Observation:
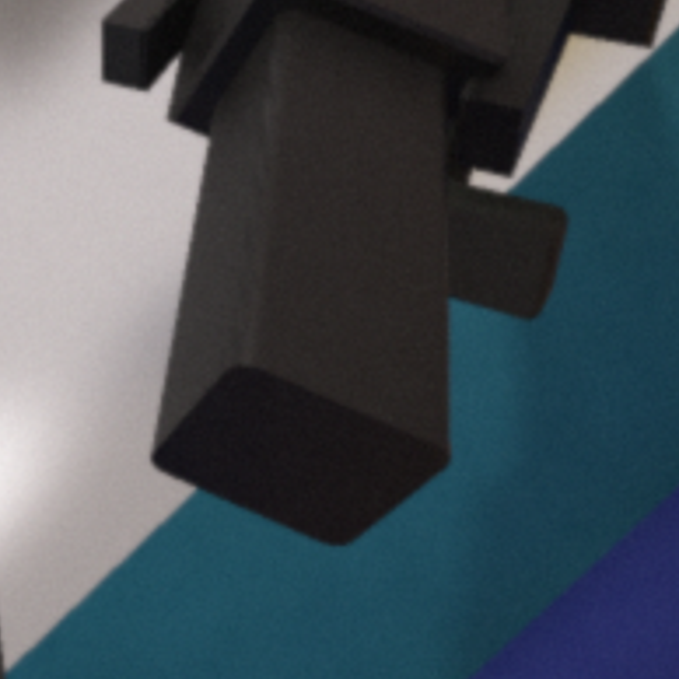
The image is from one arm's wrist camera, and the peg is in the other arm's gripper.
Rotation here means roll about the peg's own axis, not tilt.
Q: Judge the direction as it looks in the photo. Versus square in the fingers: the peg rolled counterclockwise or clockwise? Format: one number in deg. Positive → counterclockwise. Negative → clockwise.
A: -26.5

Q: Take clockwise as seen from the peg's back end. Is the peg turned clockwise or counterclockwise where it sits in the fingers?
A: Counterclockwise

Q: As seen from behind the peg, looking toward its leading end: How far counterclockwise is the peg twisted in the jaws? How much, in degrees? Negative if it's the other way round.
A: 26.5

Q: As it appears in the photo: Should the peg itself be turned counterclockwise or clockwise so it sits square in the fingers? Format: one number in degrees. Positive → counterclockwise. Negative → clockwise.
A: 26.5
